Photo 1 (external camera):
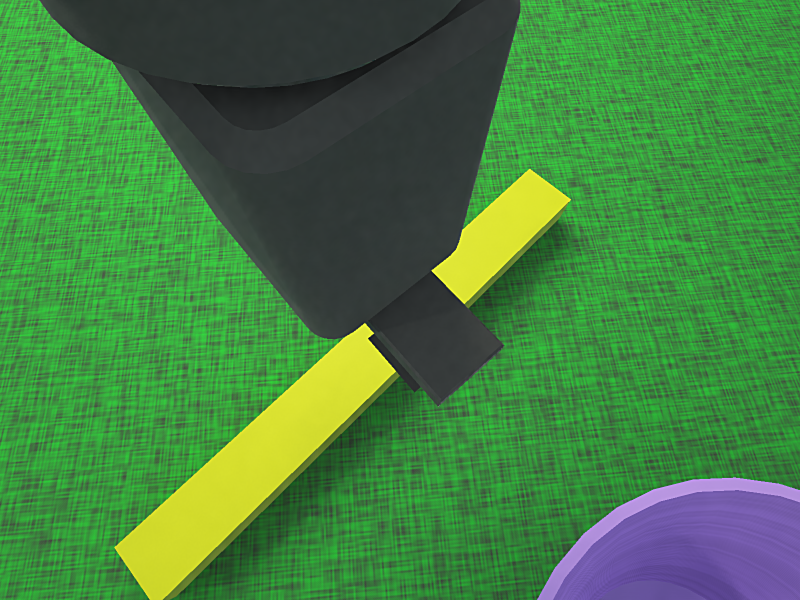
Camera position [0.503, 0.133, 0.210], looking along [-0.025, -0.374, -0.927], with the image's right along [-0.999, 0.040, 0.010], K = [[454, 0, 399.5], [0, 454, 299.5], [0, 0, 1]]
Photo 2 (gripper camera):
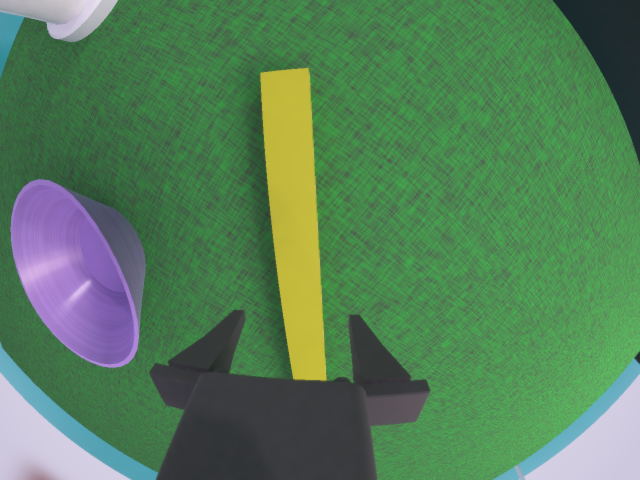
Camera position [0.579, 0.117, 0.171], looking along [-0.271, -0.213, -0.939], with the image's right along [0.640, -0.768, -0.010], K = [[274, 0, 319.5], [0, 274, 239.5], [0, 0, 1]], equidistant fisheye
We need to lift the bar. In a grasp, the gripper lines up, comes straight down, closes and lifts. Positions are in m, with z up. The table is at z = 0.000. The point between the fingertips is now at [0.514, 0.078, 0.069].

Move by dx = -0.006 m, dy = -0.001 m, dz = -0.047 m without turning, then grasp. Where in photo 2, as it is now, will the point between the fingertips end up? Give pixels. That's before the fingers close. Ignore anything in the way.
[298, 279]

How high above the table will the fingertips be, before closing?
0.022 m

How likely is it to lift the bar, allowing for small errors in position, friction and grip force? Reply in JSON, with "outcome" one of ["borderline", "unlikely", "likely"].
{"outcome": "unlikely"}

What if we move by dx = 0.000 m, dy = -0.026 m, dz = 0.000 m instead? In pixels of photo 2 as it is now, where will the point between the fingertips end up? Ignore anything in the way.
[338, 344]

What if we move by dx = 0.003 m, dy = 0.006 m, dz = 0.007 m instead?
[287, 316]

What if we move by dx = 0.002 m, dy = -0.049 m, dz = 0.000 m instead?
[373, 362]

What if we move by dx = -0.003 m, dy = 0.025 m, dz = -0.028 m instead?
[260, 264]

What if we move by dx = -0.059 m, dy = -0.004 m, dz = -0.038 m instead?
[253, 339]

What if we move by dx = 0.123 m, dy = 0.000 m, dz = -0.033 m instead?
[452, 114]

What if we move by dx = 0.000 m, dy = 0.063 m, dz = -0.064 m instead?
[229, 201]

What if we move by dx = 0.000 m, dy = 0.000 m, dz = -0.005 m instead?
[297, 310]
